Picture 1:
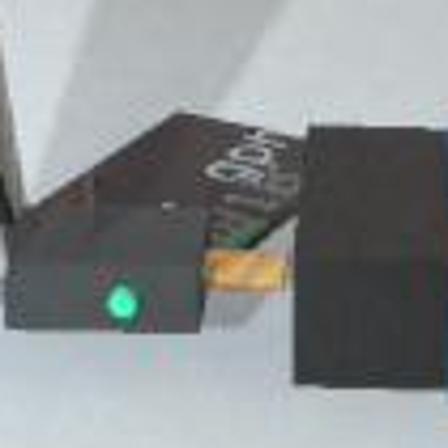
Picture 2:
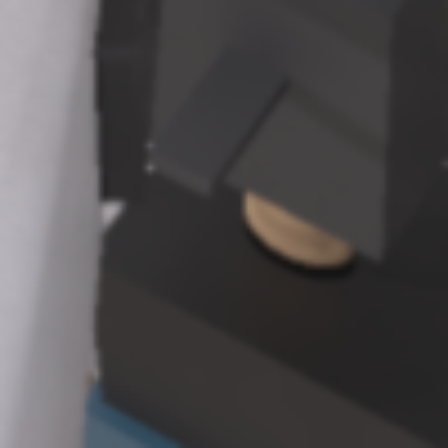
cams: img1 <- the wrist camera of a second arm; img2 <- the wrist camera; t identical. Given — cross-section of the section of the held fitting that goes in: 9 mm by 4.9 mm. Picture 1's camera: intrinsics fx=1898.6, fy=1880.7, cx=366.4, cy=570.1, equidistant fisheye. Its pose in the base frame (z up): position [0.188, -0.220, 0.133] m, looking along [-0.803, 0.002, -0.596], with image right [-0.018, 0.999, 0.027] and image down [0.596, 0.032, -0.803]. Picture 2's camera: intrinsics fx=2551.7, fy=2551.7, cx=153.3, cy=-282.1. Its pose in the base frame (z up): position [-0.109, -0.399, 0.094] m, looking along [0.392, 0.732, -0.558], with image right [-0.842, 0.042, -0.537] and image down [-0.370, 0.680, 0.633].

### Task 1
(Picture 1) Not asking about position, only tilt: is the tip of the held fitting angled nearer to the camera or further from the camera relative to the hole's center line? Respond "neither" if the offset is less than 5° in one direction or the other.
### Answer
neither
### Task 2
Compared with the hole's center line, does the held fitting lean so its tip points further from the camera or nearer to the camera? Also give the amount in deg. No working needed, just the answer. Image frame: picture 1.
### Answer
0°
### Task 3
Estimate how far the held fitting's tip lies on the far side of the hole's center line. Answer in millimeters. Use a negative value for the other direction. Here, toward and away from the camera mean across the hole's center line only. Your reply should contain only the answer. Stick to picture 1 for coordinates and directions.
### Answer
0
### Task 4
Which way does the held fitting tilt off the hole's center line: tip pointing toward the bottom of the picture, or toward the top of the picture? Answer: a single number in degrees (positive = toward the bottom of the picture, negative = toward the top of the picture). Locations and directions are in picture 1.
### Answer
0
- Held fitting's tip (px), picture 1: (285,271)
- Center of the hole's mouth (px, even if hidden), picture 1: (296,271)
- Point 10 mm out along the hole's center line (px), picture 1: (227,269)
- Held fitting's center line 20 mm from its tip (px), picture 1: (148,268)
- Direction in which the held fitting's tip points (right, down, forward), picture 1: [1.00, 0.03, 0.00]
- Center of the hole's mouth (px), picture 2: (300,241)
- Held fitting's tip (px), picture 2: (300,229)
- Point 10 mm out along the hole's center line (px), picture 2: (300,168)
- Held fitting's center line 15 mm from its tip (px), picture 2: (300,116)
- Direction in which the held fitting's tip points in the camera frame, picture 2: [0.04, 0.68, 0.73]
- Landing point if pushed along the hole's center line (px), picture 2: (300,240)
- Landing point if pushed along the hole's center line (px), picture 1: (296,272)
